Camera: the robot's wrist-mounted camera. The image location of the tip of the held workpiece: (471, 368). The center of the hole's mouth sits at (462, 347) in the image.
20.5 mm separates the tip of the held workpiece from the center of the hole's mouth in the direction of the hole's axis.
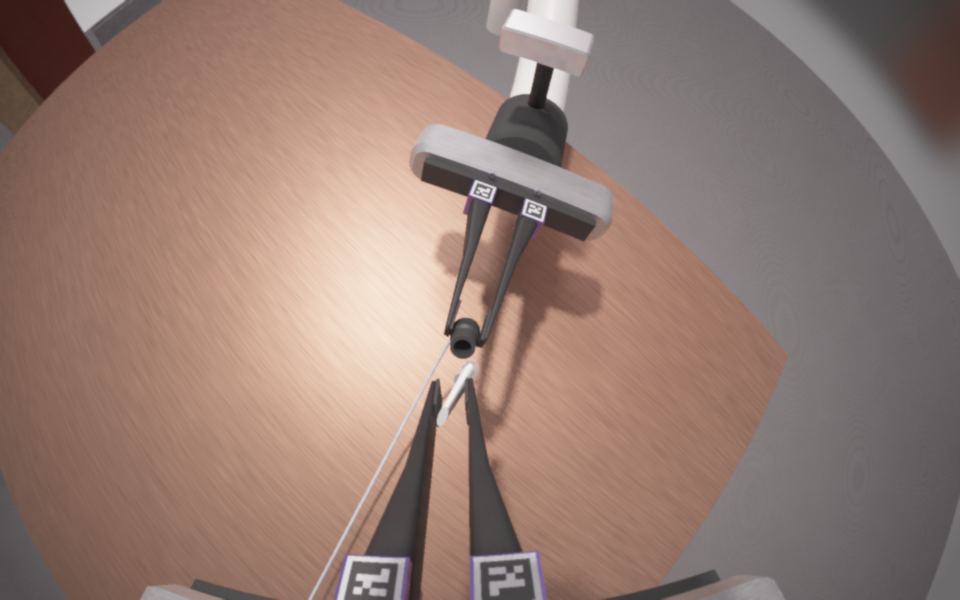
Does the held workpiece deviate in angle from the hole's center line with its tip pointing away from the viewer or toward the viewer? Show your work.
Tip at (471, 368)
30 mm back along its center line: (451, 402)
If it were straight, that would be at (466, 403)
The difference has a component of 2.8 px away from the viewer
At about 1.89 px/mm, that's 2.8 / 1.89 = 1.5 mm
Its back end leans asin(1.5 / 30) = 3° that way, so its tip points toward the viewer
=> toward
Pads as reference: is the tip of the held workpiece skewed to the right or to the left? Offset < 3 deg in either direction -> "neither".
right
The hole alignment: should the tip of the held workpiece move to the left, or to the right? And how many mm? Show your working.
Tip at (471, 368), hole at (462, 347)
Gap along the axis ≈ 20.5 mm
Pushed straight in, it lands at (474, 349)
Its miss has a component of 11.7 px to the right
Scale that way ≈ 1.86 px/mm
Offset = 11.7 / 1.86 = 6.3 mm
=> left, 6.3 mm
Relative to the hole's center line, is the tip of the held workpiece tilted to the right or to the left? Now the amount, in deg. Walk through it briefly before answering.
Tip at (471, 368)
30 mm back along its center line: (451, 402)
If it were straight, that would be at (466, 403)
The difference has a component of 15.4 px to the left
At about 2.35 px/mm, that's 15.4 / 2.35 = 6.6 mm
Its back end leans asin(6.6 / 30) = 13° that way, so its tip points to the right
=> right, 13 deg
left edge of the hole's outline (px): (453, 346)
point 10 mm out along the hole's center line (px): (460, 356)
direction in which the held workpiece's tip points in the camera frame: [0.28, -0.34, 0.90]
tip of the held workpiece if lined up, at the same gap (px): (458, 366)
